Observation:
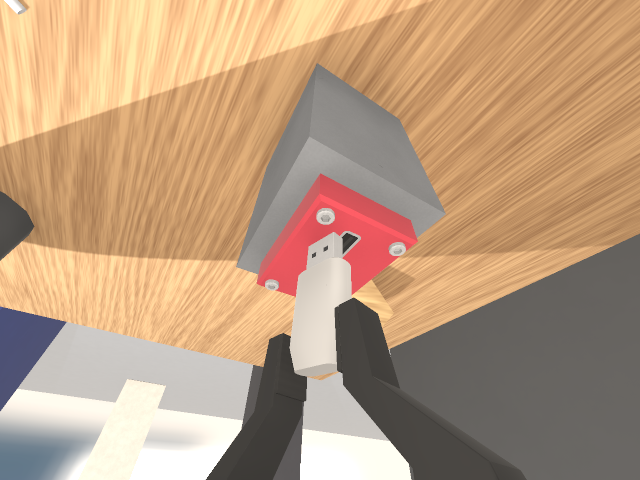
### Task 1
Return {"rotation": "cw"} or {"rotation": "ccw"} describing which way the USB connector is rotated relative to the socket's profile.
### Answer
{"rotation": "cw"}
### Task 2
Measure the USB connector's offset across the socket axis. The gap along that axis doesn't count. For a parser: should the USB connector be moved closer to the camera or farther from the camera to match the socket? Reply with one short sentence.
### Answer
It should be moved farther from the camera.
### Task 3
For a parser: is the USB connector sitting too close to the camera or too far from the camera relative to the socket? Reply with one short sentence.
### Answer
It is too close to the camera.
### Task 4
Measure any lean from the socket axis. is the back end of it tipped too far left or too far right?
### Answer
left
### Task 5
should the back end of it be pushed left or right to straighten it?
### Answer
right
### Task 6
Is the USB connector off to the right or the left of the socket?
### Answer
It's off to the left.
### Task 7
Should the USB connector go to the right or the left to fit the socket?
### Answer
It should go to the right.
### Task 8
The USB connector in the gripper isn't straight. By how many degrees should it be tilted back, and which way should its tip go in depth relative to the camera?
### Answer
3°, tip away from the camera
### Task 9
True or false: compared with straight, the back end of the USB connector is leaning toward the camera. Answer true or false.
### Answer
false
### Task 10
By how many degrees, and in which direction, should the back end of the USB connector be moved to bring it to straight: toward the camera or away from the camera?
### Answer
3°, toward the camera
